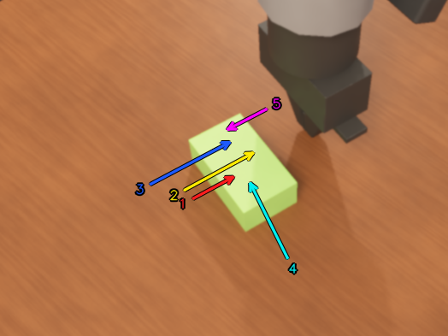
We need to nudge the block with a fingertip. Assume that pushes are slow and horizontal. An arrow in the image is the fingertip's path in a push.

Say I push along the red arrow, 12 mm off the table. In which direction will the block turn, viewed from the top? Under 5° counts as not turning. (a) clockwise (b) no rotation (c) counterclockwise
b
